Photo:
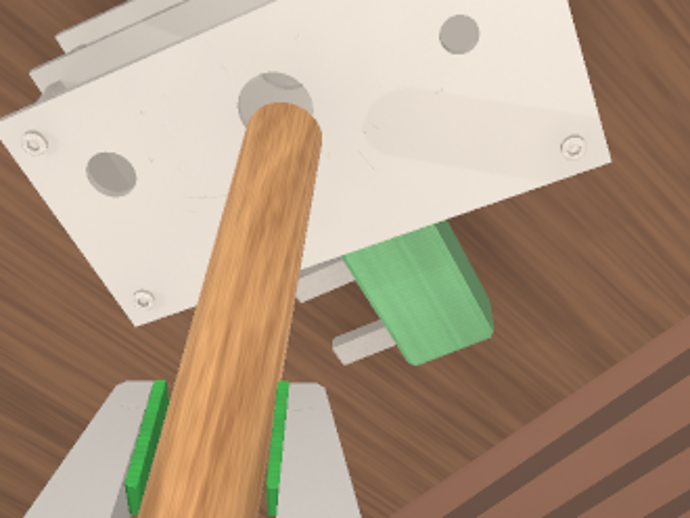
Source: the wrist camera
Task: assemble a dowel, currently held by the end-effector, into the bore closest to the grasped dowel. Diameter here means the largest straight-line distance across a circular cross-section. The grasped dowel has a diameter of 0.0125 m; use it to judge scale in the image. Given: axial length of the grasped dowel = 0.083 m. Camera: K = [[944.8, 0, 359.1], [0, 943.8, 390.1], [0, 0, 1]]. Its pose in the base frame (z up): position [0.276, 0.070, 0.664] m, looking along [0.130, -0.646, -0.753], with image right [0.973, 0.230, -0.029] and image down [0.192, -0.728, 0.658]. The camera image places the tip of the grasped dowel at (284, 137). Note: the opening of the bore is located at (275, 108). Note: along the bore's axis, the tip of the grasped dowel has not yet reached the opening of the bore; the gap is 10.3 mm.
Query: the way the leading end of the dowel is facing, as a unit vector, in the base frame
[0.02, 0.10, -0.99]

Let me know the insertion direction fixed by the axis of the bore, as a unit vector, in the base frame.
[0.00, 0.00, -1.00]

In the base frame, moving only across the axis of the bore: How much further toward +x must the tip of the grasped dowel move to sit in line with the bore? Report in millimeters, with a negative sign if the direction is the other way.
-2.4

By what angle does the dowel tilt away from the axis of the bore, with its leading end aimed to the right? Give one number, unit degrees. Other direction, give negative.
1

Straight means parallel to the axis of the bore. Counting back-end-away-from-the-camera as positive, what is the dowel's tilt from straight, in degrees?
6 degrees

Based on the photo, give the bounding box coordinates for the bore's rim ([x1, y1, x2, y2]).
[237, 72, 313, 143]

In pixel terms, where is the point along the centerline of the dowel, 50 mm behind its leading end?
(236, 349)

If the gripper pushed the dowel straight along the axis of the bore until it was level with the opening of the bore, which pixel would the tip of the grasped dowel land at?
(289, 109)
